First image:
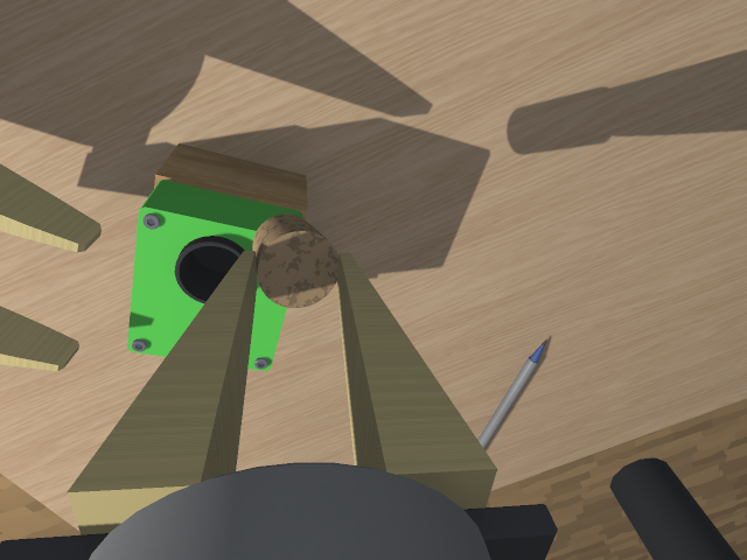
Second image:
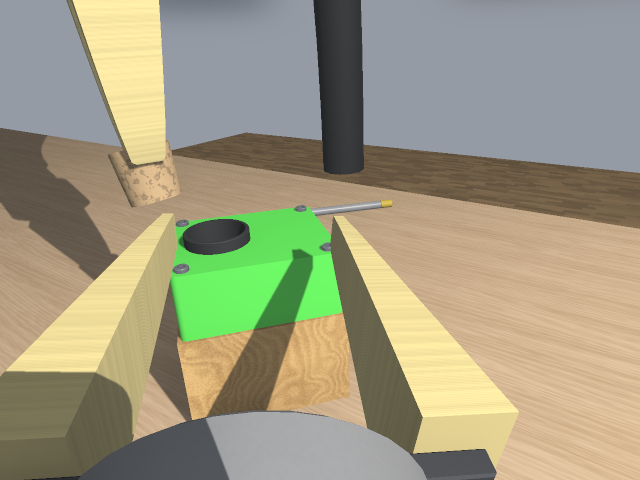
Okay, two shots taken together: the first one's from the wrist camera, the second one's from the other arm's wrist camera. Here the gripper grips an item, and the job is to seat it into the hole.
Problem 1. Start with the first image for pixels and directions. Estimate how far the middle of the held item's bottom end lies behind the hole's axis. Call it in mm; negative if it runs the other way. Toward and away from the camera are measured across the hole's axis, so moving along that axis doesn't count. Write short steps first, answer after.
The first image: leading end at [285, 244], hole at [213, 275]
The second image: leading end at [156, 199], hole at [216, 230]
Let g be the gap along the axis, d the offset away from the first image's camera, and s the offset to the right in the first image
s ≈ 26.7 mm
In the first image it looks -19.4 mm out along the axis: 0.53 g + 0.85 d - 0.1 s = -19.4
In the second image it looks 19.8 mm out along the axis: 0.93 g + 0.01 d + 0.36 s = 19.8
Solving: g = 11.2 mm, d = -26.7 mm
Final answer: -26.7
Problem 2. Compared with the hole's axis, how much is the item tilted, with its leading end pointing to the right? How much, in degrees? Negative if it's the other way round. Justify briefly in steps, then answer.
Leading end at [285, 244]
20 mm back along its center line: [295, 262]
If it were straight, that would be at [284, 269]
The difference has a component of 9.9 px to the right
At about 2.7 px/mm, that's 9.9 / 2.7 = 3.7 mm
Its rear end leans asin(3.7 / 20) = 11° that way, so its leading end points to the left
Final answer: -11
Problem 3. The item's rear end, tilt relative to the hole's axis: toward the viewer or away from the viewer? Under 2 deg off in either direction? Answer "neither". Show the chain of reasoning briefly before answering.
Leading end at [285, 244]
20 mm back along its center line: [295, 262]
If it were straight, that would be at [284, 269]
The difference has a component of 7.3 px toward the viewer
At about 2.34 px/mm, that's 7.3 / 2.34 = 3.1 mm
Its rear end leans asin(3.1 / 20) = 9° that way, so its leading end points away from the viewer
Final answer: toward
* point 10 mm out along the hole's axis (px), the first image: [210, 287]
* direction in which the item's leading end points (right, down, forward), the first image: [-0.34, -0.40, 0.85]
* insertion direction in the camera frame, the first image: [-0.13, -0.51, 0.85]
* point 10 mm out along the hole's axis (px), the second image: [213, 211]
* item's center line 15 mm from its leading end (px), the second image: [147, 171]
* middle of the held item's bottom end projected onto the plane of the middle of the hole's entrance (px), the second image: [160, 219]
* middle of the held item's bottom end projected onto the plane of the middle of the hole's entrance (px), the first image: [285, 232]
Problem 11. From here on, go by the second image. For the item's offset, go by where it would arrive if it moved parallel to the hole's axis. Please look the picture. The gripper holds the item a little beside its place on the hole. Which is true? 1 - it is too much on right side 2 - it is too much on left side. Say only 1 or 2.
2
